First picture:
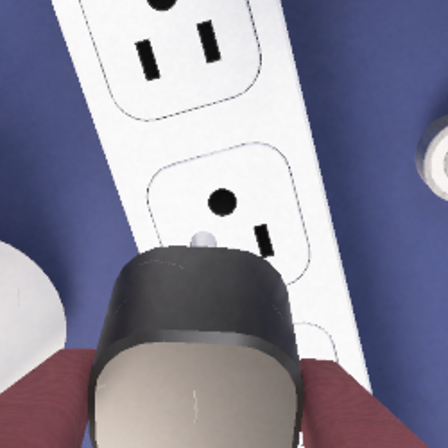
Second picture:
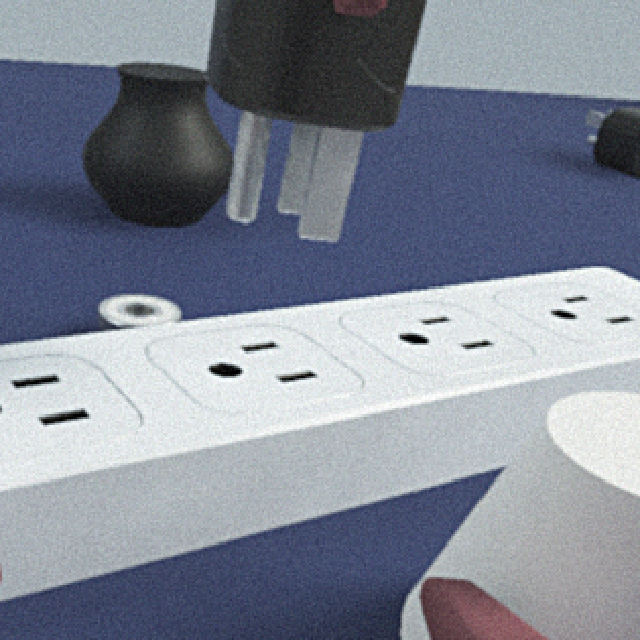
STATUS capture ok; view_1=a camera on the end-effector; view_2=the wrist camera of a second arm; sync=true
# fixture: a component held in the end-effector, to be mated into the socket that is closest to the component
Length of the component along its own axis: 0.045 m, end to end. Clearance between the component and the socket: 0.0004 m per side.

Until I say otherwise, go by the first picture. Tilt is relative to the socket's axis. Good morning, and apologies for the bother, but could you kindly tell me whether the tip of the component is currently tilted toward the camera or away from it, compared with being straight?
Toward

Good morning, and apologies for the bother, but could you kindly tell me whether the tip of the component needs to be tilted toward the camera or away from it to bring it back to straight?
Away

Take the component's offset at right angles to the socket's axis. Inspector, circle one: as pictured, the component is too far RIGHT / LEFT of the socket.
Left

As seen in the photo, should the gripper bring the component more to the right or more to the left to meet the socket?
It should bring it more to the right.

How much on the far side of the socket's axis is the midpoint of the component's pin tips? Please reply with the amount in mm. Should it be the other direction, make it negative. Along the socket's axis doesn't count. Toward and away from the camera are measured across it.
-1

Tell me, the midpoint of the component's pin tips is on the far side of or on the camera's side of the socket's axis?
Camera's side

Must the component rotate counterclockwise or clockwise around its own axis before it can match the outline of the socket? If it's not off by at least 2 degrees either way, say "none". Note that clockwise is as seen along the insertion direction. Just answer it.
Counterclockwise

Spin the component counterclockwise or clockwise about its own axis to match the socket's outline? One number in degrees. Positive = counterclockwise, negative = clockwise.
19

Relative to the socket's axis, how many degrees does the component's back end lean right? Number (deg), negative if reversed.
0

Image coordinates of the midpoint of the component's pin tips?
[202, 271]

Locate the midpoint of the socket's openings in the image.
[229, 227]

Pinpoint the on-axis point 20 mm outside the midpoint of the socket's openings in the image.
[230, 261]

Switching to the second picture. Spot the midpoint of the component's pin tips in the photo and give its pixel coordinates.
[275, 222]

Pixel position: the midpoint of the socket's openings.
[253, 365]

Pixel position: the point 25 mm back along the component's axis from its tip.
[308, 48]

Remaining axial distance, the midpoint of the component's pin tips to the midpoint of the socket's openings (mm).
28 mm

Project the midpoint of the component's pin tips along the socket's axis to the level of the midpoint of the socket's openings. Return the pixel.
[255, 378]

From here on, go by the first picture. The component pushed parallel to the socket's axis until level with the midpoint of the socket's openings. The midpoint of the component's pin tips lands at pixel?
[205, 222]

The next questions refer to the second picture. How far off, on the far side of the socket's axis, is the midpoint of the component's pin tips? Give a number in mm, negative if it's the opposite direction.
-5

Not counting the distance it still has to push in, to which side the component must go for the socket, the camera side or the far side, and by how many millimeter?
To the far side, 5 mm.
